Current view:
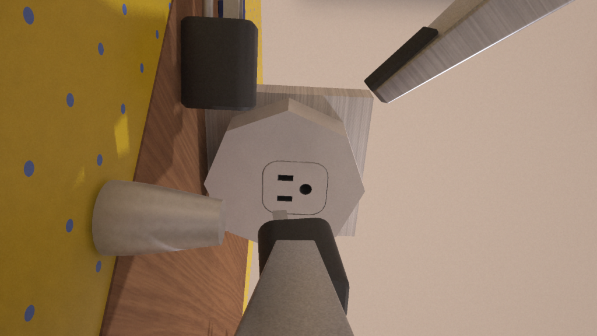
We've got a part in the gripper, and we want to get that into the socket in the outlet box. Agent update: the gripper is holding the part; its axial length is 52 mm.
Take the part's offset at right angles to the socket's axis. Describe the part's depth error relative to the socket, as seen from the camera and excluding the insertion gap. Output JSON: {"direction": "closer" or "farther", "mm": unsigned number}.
{"direction": "closer", "mm": 2}
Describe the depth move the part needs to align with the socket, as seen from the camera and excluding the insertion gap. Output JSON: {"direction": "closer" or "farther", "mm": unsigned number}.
{"direction": "farther", "mm": 2}
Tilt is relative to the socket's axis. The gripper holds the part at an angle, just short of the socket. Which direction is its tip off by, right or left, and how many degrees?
Left, 7 degrees
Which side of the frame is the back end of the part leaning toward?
Right
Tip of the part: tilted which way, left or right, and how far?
7° to the left
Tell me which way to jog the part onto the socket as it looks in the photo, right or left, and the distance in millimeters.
Right, 2 millimeters
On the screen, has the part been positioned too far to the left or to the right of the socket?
It has been positioned too far to the left.
